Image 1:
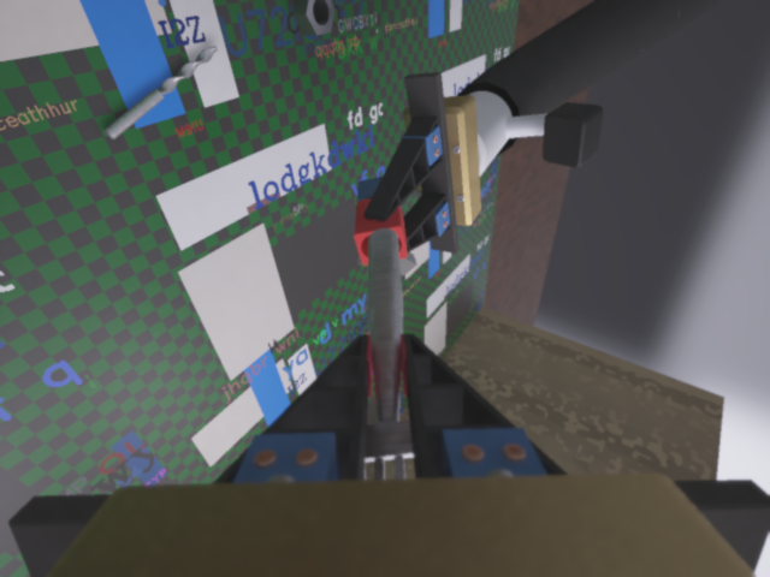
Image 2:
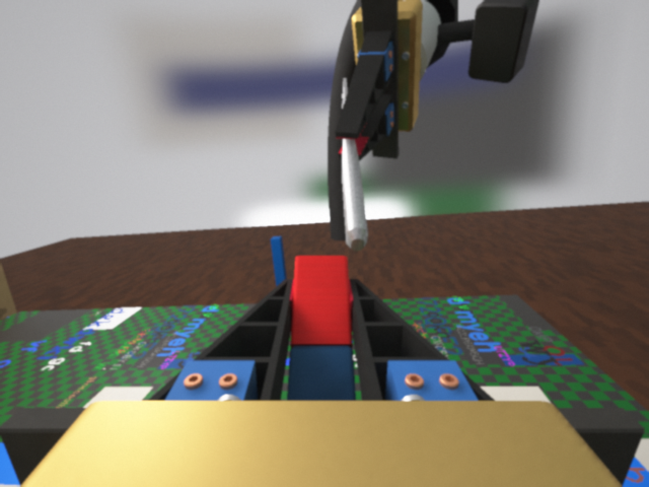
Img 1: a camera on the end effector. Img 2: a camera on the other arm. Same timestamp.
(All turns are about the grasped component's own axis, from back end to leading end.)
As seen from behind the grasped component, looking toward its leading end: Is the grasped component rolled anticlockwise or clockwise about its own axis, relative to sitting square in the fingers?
anticlockwise
